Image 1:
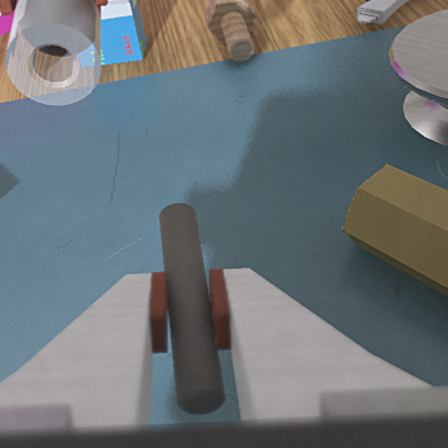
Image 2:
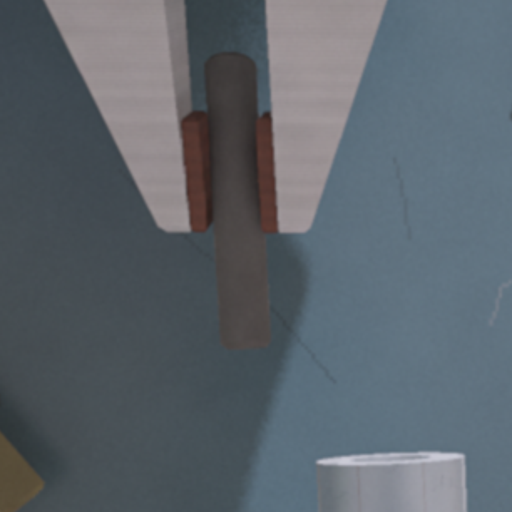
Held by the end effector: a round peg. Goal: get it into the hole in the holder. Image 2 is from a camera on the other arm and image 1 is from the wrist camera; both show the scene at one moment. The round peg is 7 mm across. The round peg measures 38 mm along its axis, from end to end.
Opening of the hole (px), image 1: (53, 66)
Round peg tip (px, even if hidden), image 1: (177, 213)
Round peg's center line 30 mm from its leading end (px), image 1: (195, 354)
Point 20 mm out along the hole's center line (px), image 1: (46, 137)
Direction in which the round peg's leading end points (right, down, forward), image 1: [-0.08, -0.71, 0.70]
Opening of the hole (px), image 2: (390, 458)
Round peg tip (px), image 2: (246, 348)
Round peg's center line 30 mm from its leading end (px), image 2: (233, 123)
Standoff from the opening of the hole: 0.0144 m
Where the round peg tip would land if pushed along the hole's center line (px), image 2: (251, 452)
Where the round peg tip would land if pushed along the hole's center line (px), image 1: (170, 163)
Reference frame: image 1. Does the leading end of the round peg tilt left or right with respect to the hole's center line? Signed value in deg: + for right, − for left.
0
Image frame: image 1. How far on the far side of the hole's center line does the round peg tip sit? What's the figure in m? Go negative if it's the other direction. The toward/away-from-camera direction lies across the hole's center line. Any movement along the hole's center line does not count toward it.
0.0230
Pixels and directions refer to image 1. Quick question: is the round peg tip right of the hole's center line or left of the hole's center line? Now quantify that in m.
Right, 0.0214 m
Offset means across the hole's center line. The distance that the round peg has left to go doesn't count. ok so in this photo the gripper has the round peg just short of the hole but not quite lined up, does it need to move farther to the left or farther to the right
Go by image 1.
farther to the left
